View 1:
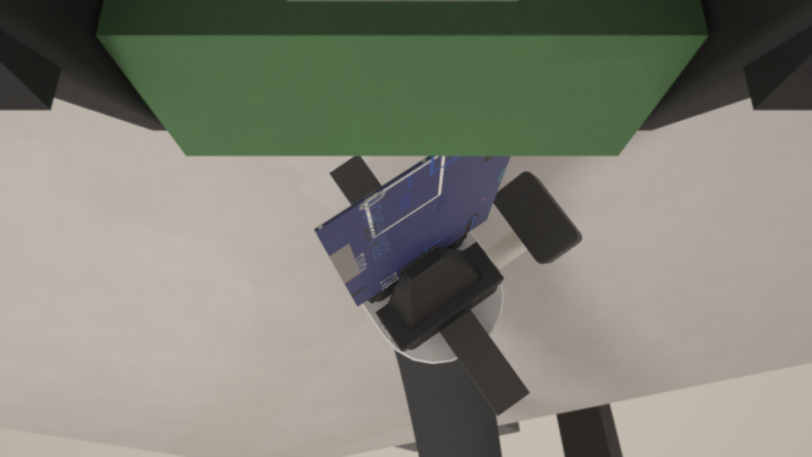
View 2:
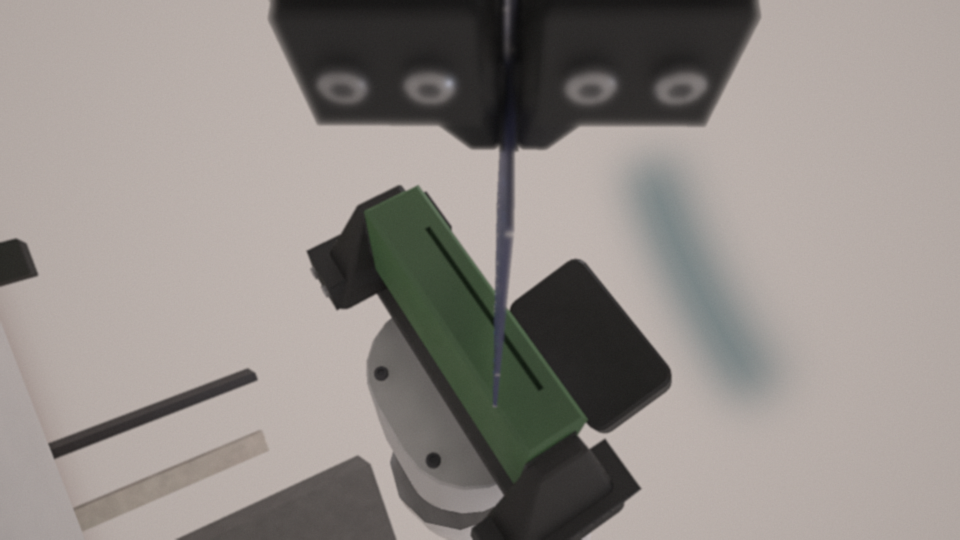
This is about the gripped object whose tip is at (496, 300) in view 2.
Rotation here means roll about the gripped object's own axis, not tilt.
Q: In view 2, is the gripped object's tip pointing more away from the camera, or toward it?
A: away
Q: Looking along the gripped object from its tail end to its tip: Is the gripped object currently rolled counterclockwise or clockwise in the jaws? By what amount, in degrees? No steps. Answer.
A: 0°
